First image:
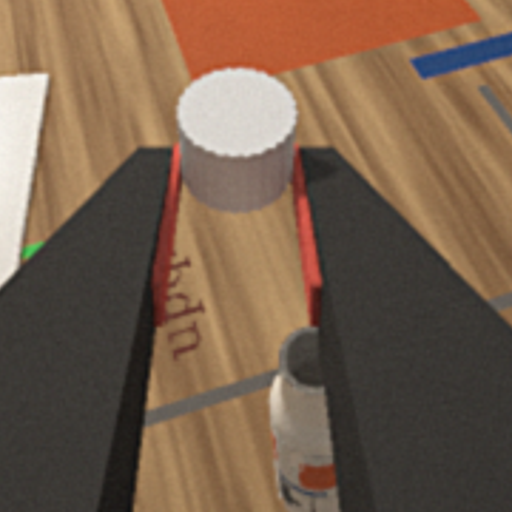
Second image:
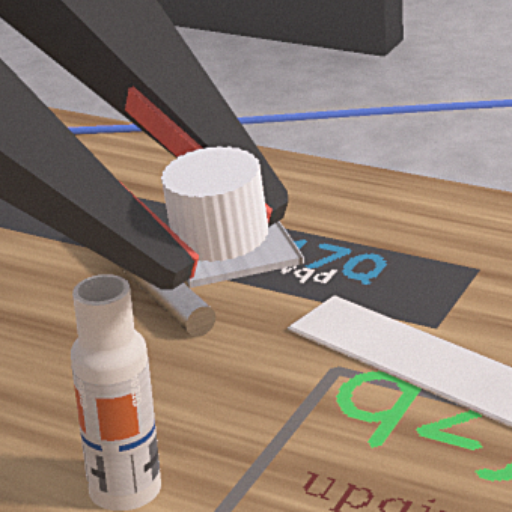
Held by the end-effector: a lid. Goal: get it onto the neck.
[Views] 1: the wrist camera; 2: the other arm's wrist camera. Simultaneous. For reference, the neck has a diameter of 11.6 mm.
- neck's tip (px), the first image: (315, 358)
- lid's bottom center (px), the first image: (236, 168)
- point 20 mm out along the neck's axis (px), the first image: (313, 288)
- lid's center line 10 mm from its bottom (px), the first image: (237, 127)
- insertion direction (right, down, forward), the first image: [0.07, 0.74, 0.67]
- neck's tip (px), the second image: (101, 288)
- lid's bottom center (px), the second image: (220, 234)
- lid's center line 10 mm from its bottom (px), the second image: (213, 190)
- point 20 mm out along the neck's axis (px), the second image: (90, 202)
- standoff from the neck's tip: 17 mm
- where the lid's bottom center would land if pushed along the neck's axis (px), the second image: (226, 309)
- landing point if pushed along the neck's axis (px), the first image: (243, 228)
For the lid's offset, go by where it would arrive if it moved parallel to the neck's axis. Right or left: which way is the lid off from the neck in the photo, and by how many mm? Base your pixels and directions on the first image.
Left, 10 mm
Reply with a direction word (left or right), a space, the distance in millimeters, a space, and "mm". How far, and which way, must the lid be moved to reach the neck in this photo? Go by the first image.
right 10 mm
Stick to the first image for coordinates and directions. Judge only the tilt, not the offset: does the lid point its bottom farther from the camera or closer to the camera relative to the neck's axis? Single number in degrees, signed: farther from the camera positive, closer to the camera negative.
1
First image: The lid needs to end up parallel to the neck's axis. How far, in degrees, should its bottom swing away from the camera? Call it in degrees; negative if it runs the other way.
-1
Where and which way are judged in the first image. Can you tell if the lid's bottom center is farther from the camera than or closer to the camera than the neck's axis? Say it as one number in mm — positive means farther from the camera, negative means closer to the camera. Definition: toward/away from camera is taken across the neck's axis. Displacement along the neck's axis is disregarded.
26
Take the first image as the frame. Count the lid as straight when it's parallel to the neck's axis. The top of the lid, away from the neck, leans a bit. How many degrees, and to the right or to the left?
4° to the right
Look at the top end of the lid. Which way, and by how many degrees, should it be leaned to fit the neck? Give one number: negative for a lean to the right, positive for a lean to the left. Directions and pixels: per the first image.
+4°
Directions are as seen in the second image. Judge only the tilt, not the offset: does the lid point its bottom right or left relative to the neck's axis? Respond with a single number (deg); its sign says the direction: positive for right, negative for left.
4
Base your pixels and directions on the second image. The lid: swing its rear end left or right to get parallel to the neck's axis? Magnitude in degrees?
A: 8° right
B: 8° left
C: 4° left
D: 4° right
D
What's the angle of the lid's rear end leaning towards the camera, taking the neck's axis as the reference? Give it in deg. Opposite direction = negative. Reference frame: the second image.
2
